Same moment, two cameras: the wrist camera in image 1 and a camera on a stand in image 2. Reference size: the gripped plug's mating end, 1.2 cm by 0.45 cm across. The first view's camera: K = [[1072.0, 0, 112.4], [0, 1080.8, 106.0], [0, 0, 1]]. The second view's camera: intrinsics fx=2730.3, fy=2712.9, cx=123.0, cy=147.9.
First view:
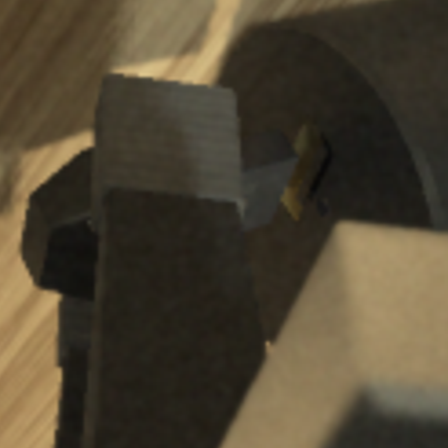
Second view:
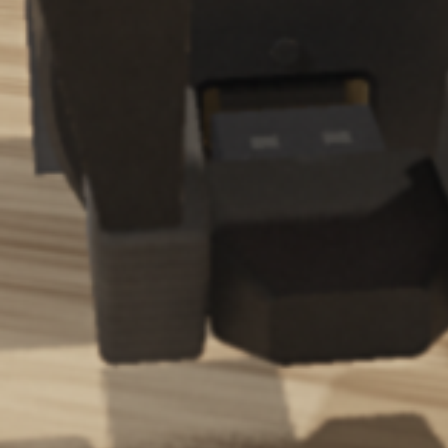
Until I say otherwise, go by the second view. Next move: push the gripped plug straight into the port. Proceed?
Yes. It's lined up and straight, so push it straight in.
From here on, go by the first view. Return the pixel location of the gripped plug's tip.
(275, 176)
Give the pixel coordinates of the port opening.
(300, 171)
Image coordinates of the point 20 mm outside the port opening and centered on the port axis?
(145, 211)
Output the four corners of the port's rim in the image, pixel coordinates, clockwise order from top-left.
(305, 118), (329, 151), (295, 221), (274, 189)
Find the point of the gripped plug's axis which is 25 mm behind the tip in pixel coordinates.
(74, 230)
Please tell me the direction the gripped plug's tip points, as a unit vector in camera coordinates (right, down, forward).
[0.90, -0.20, 0.40]
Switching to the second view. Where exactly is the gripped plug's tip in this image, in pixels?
(290, 134)
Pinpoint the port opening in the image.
(285, 113)
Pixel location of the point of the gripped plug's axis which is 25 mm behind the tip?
(339, 294)
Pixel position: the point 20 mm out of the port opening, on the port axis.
(321, 236)
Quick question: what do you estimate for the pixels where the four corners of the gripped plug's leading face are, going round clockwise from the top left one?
(210, 112), (370, 102), (369, 155), (212, 166)
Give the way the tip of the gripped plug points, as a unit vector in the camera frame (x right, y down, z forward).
[-0.08, -0.43, 0.90]
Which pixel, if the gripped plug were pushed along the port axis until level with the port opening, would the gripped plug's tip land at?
(285, 115)
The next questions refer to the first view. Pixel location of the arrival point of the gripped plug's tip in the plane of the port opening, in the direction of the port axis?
(300, 170)
